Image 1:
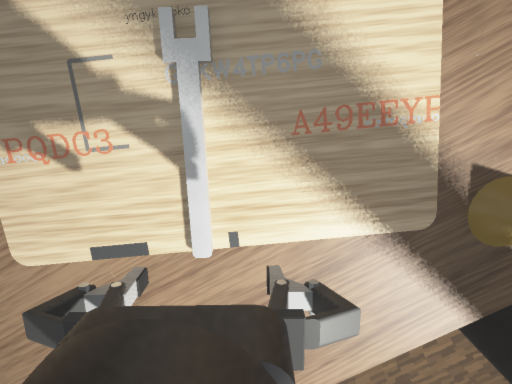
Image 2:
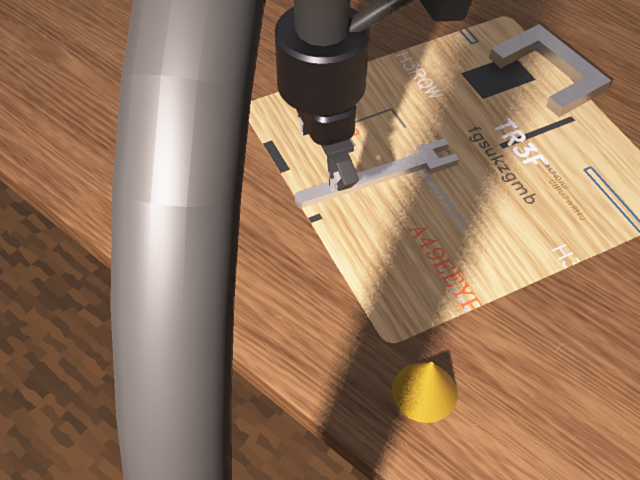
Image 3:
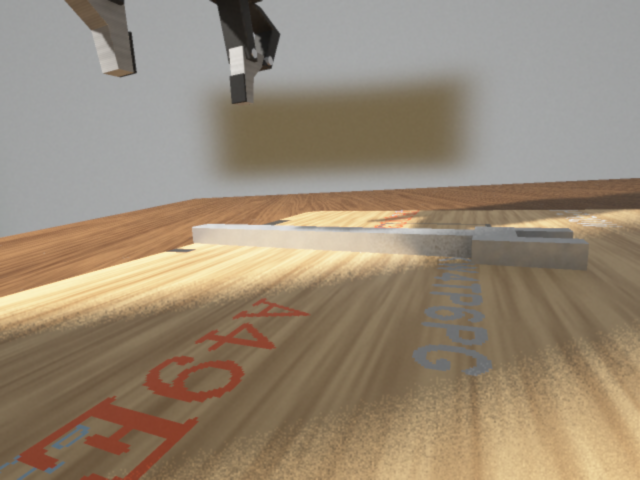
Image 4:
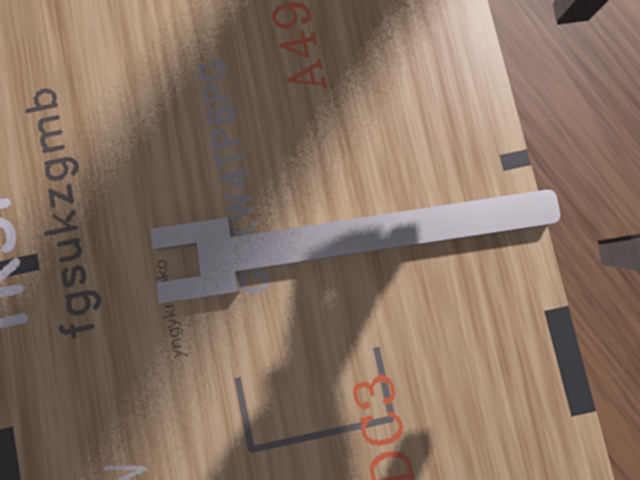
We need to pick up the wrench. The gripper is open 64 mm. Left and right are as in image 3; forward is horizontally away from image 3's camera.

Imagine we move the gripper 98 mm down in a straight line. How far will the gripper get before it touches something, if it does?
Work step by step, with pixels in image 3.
Path of the gripper's tip: [193, 91] to [214, 297]
Height above the table: 72 mm to -26 mm
After 73 mm, a finger hits the table at [160, 264].
Answer: About 73 mm
